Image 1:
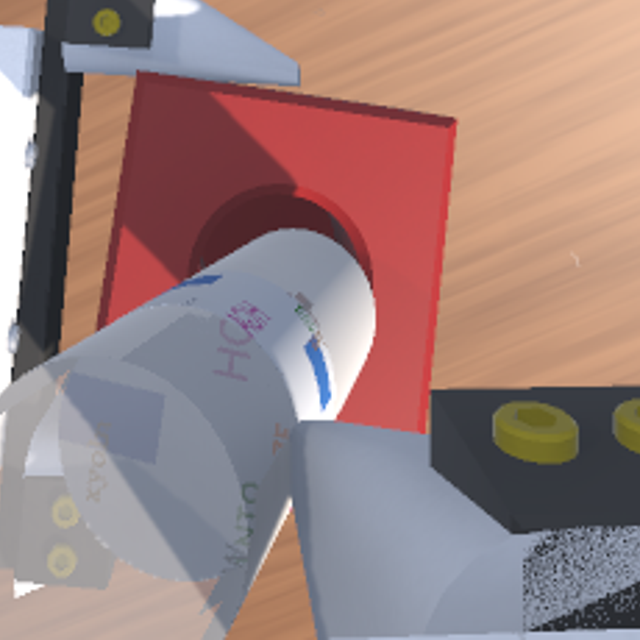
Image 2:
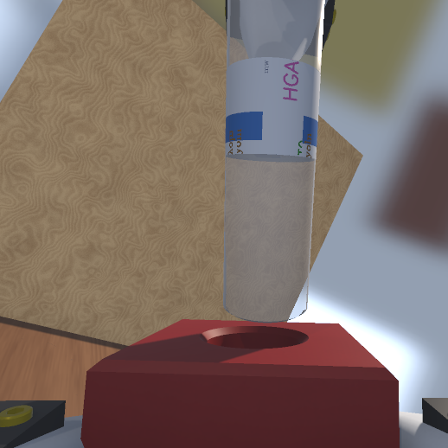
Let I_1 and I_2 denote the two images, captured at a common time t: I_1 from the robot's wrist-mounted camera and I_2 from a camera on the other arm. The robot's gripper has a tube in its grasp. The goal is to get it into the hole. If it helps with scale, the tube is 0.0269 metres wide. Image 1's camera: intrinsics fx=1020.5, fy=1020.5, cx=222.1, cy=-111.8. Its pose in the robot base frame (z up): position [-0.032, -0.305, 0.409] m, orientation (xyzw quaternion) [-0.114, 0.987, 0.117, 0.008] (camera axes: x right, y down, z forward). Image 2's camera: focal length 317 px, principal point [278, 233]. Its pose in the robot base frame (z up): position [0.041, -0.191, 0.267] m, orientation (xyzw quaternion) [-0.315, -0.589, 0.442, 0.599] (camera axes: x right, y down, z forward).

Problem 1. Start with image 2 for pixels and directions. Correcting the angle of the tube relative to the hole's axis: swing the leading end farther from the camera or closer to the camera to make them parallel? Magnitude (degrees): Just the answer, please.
15° closer
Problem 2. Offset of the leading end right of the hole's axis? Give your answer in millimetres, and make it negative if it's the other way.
3.1
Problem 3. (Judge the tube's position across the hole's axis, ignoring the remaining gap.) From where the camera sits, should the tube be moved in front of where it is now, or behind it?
in front
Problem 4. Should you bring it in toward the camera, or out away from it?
In toward the camera
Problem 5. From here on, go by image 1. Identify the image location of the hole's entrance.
[280, 280]
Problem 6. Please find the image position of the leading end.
[297, 310]
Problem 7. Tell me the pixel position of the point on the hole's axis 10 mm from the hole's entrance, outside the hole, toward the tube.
[284, 291]
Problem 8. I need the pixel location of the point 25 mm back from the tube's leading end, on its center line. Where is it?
[266, 343]
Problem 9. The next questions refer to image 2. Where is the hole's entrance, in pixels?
[254, 335]
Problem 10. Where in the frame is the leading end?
[265, 306]
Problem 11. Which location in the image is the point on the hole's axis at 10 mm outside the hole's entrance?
[255, 302]
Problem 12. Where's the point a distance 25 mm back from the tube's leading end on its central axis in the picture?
[268, 229]
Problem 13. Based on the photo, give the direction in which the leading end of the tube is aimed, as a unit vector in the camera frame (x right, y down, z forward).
[-0.04, 0.99, 0.15]
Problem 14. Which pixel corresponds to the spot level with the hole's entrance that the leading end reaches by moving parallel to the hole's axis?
[264, 333]
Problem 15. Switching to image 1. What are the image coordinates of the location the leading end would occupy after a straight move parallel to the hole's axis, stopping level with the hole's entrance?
[293, 299]
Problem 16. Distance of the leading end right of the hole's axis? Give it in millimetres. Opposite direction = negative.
2.3
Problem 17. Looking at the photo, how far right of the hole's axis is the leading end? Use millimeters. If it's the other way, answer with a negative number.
2.3
